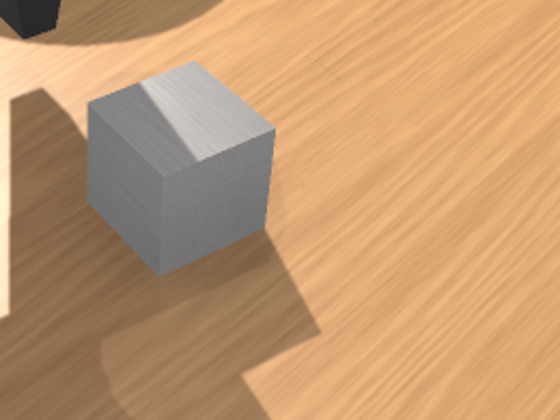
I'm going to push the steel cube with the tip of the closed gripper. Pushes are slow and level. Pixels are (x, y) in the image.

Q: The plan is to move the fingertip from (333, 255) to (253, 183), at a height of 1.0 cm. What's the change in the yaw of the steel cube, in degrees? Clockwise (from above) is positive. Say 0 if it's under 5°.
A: -16
